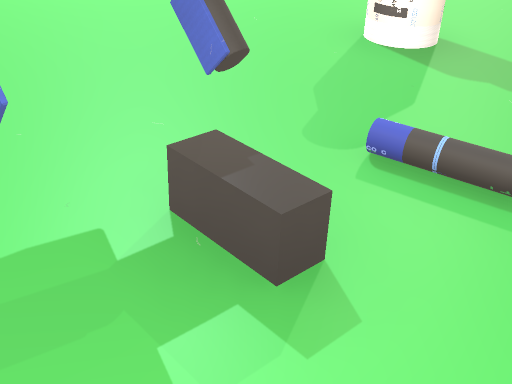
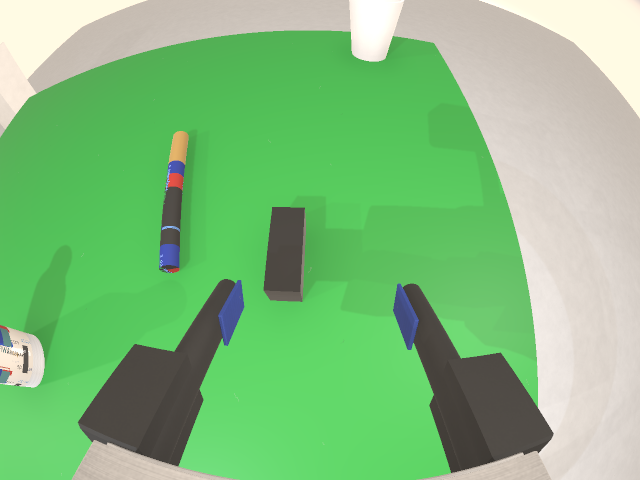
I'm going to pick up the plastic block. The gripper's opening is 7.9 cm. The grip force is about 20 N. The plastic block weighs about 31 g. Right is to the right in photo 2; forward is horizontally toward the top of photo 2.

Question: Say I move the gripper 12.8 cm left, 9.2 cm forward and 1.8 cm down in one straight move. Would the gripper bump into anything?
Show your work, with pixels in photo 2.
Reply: Path of the gripper's tip: (318, 296) to (157, 180)
Height above the table: 4.8 cm to 3.0 cm
Nothing is in the way.
Answer: No

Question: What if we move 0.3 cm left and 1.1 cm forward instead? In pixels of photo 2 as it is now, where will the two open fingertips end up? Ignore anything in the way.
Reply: (239, 274) and (388, 277)

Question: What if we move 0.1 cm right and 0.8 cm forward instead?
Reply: (245, 278) and (394, 281)

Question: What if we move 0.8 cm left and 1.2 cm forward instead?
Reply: (230, 271) and (378, 275)

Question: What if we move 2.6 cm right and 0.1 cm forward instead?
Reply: (293, 292) and (440, 292)

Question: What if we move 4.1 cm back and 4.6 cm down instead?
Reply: (257, 371) and (379, 373)

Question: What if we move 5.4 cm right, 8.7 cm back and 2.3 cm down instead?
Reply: (345, 450) and (472, 434)
